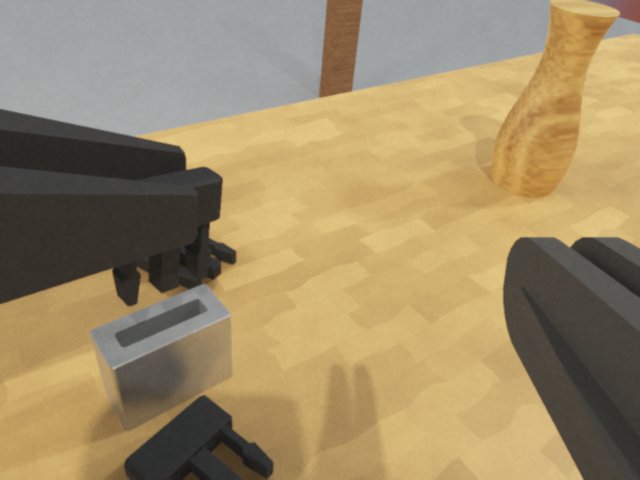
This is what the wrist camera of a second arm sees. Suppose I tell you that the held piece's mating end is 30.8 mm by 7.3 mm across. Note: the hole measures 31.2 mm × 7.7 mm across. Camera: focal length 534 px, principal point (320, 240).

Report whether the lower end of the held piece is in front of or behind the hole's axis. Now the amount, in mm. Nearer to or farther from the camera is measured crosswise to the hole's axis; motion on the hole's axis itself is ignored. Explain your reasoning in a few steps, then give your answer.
Leading end at (163, 285), hole at (162, 321)
Gap along the axis ≈ 20.4 mm
Pushed straight in, it lands at (169, 330)
Its miss has a component of 9.6 px toward the viewer
Scale that way ≈ 2.13 px/mm
Offset = 9.6 / 2.13 = 4.5 mm
Answer: In front, 4.5 mm
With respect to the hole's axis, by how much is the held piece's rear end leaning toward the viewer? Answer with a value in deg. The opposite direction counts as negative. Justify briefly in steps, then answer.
If it were straight, the held piece would be seen about 48° from end-on
It's seen about 54° from end-on
Its rear end leans 54 - 48 = 6° away from the viewer, so its leading end points toward the viewer
Answer: -6
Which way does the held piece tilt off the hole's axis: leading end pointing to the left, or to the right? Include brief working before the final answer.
Leading end at (163, 285)
30 mm back along its center line: (165, 200)
If it were straight, that would be at (153, 206)
The difference has a component of 12.6 px to the right
At about 3.68 px/mm, that's 12.6 / 3.68 = 3.4 mm
Its rear end leans asin(3.4 / 30) = 7° that way, so its leading end points to the left
Answer: Left
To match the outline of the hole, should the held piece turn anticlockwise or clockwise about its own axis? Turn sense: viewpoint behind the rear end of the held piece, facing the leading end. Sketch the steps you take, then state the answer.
Across its leading end, its midline runs from (122, 300) to (200, 272)
Matched to the hole, that would run from (119, 297) to (203, 274)
So it's rolled about 7° anticlockwise
Answer: Clockwise
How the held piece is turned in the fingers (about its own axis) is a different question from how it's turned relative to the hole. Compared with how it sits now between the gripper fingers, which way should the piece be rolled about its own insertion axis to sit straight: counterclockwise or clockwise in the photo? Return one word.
clockwise
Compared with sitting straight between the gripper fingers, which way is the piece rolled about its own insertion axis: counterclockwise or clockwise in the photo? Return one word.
counterclockwise
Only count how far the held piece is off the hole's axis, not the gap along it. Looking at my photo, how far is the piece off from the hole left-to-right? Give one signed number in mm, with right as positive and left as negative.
+1.9 mm
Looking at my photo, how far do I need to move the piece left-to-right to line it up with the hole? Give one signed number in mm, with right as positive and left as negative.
-1.9 mm
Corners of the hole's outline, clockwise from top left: (113, 333), (198, 297), (208, 310), (122, 348)
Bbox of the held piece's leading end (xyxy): [116, 266, 207, 307]
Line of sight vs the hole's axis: 45°
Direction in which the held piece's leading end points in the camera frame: [-0.16, 0.85, 0.50]
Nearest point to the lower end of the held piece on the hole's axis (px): (156, 277)
